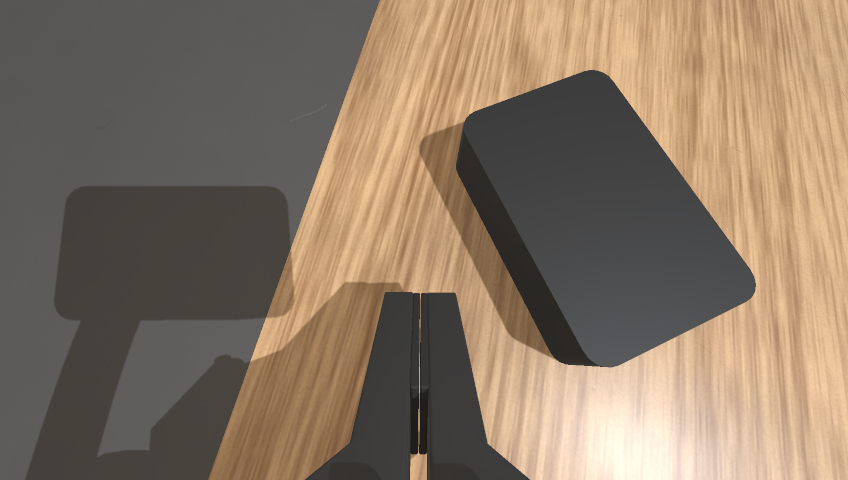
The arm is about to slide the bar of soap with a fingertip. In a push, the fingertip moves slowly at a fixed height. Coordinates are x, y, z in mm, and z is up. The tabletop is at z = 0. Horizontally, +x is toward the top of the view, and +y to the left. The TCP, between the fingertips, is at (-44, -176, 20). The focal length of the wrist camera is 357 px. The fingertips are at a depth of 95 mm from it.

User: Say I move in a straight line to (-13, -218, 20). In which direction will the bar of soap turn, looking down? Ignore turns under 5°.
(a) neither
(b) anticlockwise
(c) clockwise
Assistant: a

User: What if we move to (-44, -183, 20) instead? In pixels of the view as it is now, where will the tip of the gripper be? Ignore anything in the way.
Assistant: (449, 324)
